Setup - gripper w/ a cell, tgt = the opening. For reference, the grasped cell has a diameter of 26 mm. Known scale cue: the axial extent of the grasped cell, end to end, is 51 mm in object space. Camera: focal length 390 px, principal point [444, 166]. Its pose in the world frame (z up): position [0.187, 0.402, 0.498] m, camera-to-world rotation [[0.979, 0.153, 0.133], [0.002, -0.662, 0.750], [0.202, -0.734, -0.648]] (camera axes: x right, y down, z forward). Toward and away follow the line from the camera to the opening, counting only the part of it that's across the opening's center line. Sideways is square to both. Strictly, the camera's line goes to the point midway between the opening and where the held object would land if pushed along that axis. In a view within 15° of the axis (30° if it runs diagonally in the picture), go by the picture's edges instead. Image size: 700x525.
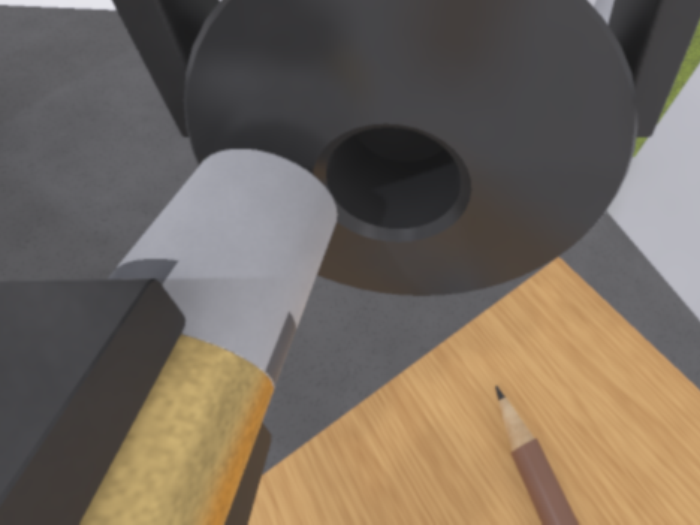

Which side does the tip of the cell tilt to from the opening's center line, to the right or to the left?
right
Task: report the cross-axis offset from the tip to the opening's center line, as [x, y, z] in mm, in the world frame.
[22.7, 0.0, 4.2]
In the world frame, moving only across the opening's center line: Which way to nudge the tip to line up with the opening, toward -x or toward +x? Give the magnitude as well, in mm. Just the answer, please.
+x, 22.7 mm
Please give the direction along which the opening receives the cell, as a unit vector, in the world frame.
[0.01, 1.00, -0.05]
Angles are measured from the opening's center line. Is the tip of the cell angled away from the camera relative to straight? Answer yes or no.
no
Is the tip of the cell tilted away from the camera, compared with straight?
No
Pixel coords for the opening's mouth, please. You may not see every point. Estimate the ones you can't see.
[393, 190]
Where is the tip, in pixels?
[269, 200]
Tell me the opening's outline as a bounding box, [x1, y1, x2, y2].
[323, 133, 460, 235]
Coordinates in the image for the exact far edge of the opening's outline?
[373, 232]
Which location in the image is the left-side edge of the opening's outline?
[325, 169]
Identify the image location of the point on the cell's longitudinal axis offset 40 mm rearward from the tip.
[124, 458]
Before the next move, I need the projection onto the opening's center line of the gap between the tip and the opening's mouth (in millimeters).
3.4 mm
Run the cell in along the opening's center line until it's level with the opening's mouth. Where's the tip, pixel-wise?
[275, 188]
